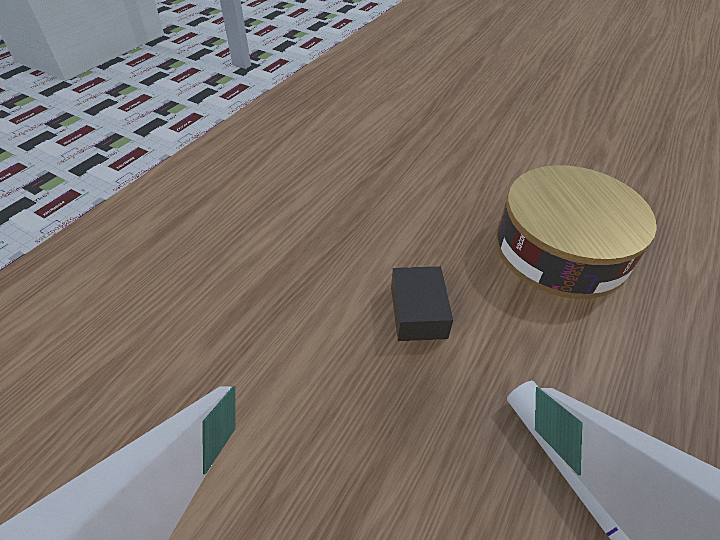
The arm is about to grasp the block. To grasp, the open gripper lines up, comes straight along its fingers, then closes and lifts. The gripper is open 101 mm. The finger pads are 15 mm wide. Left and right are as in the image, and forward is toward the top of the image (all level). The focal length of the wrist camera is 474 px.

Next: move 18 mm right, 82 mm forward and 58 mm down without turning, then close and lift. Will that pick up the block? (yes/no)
yes

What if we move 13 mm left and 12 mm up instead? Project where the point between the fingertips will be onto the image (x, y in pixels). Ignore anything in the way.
[347, 390]

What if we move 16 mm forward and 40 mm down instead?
[379, 415]

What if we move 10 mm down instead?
[384, 420]

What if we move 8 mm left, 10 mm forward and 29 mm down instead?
[360, 415]
